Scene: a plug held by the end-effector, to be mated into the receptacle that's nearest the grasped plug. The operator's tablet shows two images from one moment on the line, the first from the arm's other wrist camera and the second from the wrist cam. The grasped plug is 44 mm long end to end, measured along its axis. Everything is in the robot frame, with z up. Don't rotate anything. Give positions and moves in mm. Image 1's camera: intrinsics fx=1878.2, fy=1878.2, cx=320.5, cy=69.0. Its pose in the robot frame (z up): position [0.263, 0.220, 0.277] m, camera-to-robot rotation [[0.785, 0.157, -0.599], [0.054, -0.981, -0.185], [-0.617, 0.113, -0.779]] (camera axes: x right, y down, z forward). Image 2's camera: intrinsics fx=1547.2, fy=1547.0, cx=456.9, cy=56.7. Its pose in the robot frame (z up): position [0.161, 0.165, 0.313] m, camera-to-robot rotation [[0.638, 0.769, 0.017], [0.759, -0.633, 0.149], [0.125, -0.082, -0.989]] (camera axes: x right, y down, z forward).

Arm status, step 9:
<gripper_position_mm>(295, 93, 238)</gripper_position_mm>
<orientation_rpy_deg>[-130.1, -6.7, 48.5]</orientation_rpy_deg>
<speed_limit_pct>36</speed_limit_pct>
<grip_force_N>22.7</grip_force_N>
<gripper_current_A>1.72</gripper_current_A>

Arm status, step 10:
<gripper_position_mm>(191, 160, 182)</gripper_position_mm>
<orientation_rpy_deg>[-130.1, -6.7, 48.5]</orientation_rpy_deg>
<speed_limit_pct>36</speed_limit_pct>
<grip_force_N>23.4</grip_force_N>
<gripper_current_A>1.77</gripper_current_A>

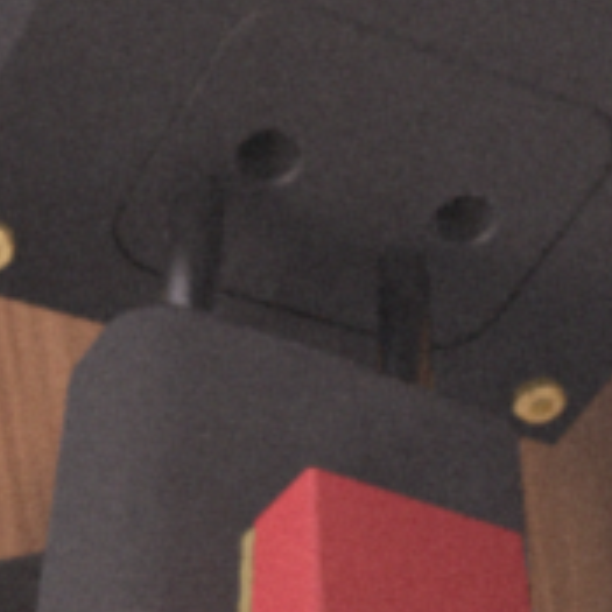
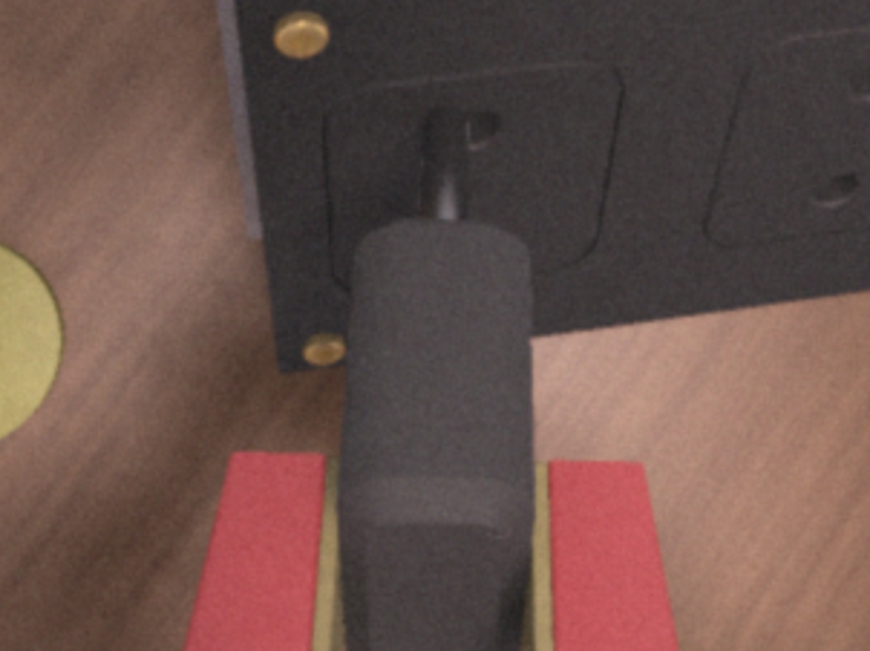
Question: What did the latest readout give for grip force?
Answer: 23.4 N
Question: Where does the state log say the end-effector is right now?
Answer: (191, 160, 182)
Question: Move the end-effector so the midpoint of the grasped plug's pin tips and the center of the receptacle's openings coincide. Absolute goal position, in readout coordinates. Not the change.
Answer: (193, 162, 177)
